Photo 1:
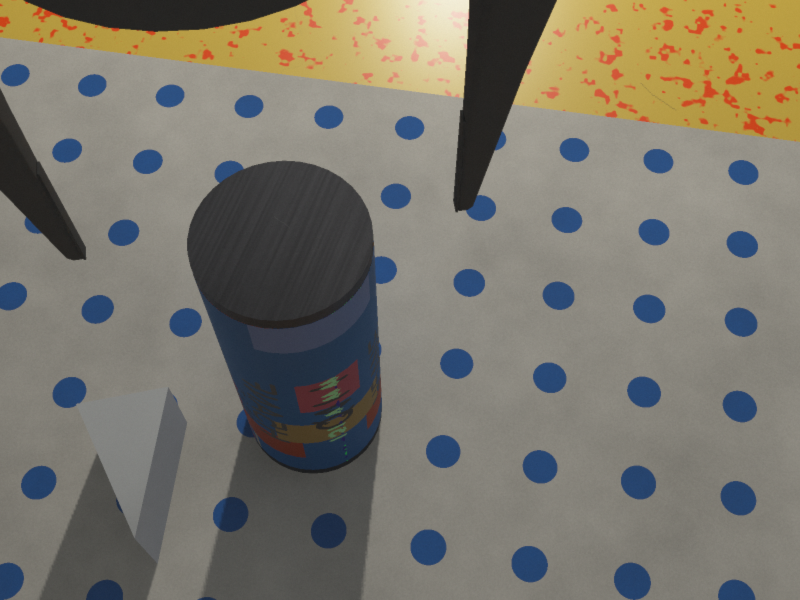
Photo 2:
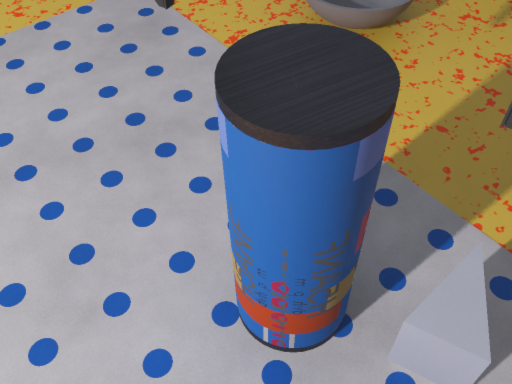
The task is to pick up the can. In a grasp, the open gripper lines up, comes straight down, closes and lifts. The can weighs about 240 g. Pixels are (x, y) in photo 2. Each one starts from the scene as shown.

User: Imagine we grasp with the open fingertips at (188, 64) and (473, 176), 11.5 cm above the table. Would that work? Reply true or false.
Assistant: true

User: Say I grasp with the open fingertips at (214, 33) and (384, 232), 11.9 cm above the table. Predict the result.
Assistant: It's held firmly, and lifts cleanly.

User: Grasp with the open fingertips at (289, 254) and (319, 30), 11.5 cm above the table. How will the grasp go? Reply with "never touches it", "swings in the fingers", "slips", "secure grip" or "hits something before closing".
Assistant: secure grip

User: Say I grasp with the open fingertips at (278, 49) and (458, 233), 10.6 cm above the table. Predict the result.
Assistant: It slips out as the fingers close.

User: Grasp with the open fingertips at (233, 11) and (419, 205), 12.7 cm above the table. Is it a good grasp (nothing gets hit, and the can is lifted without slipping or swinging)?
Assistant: Yes

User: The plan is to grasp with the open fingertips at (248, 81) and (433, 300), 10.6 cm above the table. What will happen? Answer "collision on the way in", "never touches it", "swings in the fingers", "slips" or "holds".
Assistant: holds
